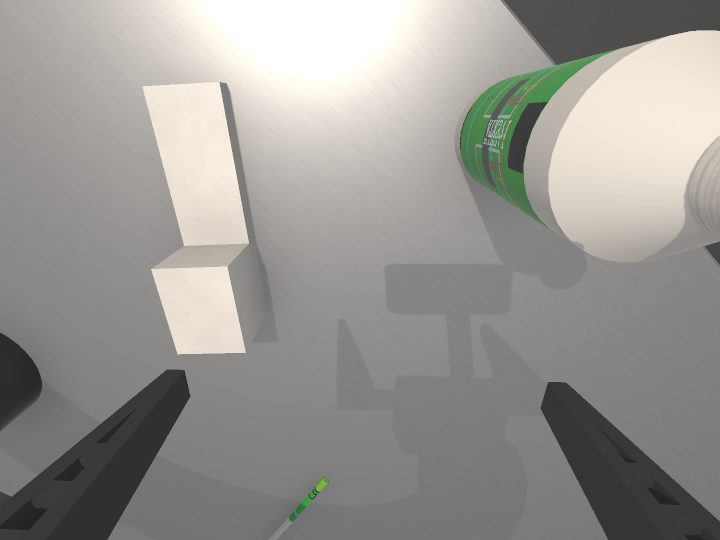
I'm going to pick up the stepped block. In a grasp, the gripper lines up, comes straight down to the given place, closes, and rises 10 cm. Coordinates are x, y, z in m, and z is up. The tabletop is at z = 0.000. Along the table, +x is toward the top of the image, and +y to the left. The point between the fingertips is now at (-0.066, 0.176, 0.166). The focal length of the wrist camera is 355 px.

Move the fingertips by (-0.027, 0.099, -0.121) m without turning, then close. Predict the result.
It's held firmly, and lifts cleanly.

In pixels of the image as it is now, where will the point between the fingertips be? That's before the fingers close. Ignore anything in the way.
(203, 278)

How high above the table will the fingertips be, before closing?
0.045 m

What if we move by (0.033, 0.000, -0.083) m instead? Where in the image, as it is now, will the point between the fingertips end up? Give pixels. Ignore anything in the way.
(368, 194)

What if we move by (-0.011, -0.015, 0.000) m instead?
(421, 423)

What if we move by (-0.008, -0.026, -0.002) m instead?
(462, 410)

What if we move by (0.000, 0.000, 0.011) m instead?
(363, 425)
